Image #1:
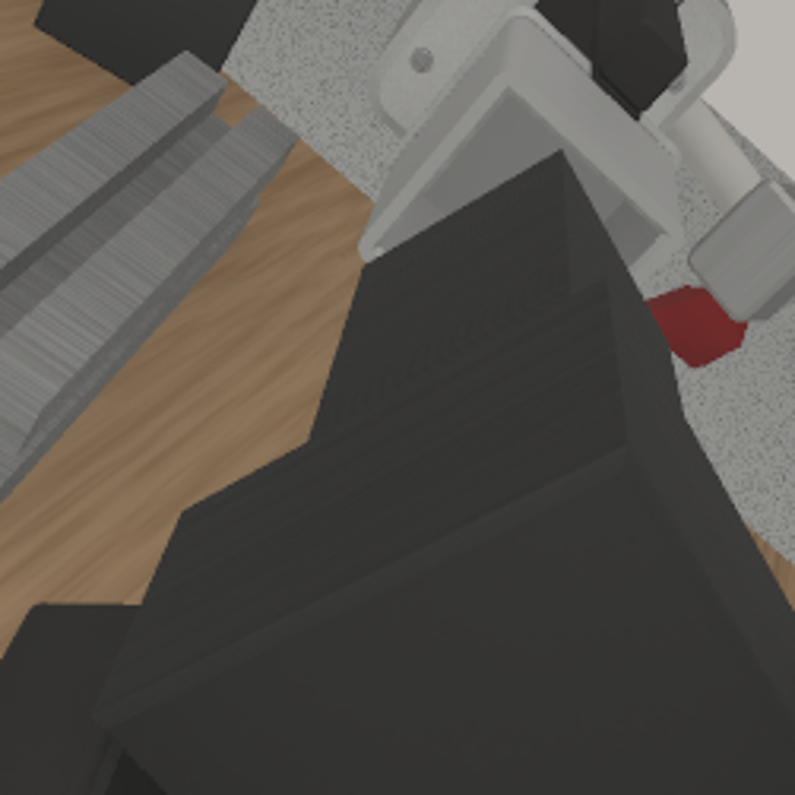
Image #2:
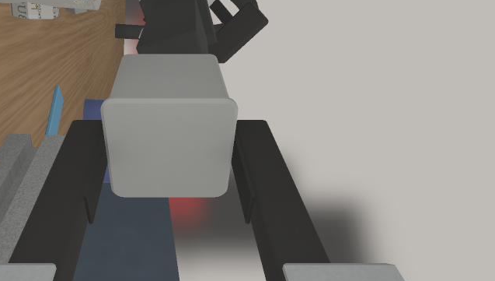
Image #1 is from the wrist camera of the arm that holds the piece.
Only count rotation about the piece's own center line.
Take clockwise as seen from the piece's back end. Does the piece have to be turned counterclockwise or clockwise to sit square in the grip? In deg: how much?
31 deg clockwise
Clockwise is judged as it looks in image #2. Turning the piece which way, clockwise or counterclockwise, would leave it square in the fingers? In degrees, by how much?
31 deg counterclockwise
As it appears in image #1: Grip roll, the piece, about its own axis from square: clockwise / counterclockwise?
counterclockwise
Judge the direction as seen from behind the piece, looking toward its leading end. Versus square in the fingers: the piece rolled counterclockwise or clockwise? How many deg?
31 deg counterclockwise
